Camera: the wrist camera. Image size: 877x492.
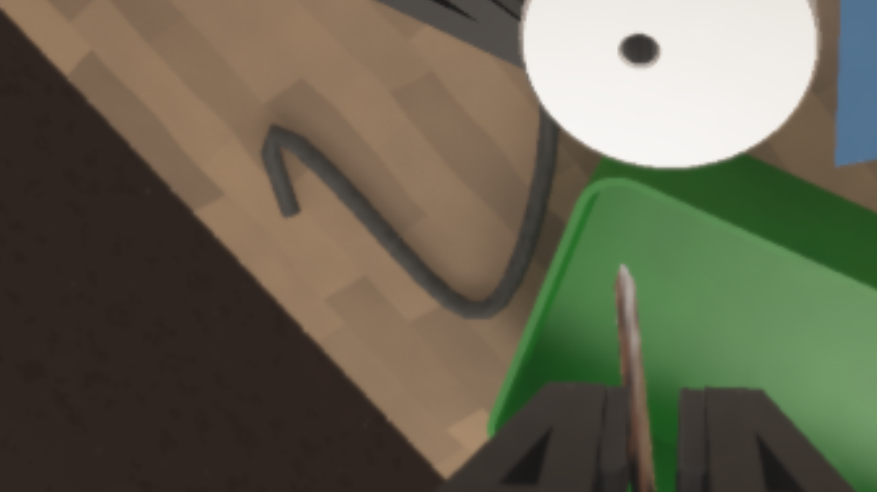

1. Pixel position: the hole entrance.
(639, 51)

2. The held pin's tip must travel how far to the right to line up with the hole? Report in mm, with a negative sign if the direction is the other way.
0.3

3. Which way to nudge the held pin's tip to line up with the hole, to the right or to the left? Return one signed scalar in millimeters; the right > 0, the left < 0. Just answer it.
0.3

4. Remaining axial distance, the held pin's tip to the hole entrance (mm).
28.0 mm

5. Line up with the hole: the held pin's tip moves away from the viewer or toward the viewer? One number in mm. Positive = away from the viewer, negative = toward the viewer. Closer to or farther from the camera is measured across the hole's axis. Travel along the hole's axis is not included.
-6.0

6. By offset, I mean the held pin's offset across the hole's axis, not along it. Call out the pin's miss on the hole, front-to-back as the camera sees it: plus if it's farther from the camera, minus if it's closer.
+6.0 mm

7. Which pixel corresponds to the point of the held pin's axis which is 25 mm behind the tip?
(640, 467)

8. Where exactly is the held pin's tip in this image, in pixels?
(622, 264)

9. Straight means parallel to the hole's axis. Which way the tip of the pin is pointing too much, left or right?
It points too much to the left.

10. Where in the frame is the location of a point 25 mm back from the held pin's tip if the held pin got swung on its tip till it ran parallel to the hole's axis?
(610, 467)

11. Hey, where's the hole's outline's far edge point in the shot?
(638, 66)

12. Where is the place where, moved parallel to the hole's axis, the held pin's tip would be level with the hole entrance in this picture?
(633, 97)

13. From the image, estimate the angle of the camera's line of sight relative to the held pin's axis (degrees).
41°
